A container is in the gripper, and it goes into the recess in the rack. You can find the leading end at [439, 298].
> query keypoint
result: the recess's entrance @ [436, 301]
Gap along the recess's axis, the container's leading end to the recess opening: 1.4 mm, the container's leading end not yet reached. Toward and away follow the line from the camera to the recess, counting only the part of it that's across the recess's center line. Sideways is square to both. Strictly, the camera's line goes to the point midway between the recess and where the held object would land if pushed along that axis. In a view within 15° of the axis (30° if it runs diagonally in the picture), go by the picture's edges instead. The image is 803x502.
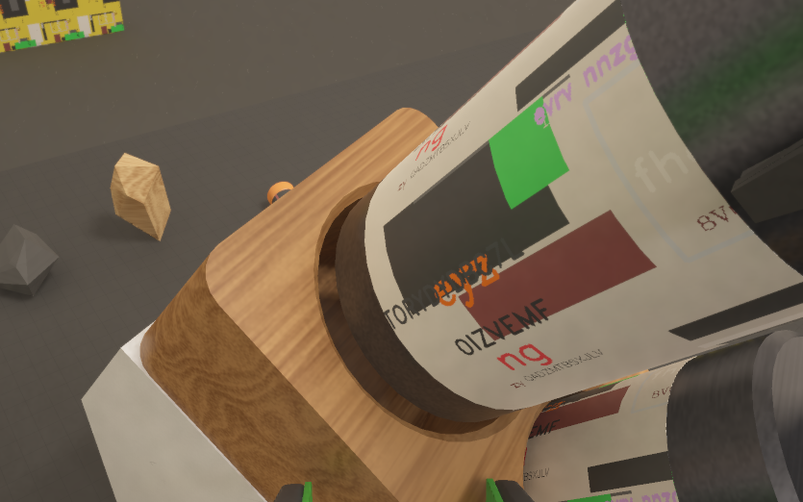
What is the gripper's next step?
It's lined up and straight, so slide it straight in.
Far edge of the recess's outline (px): [504, 260]
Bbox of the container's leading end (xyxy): [338, 197, 524, 414]
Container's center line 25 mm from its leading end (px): [520, 250]
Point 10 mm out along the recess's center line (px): [465, 284]
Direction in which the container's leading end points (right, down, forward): [-0.51, 0.39, 0.77]
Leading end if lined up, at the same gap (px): [439, 299]
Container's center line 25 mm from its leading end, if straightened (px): [520, 250]
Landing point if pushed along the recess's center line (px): [435, 300]
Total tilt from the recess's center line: 0°
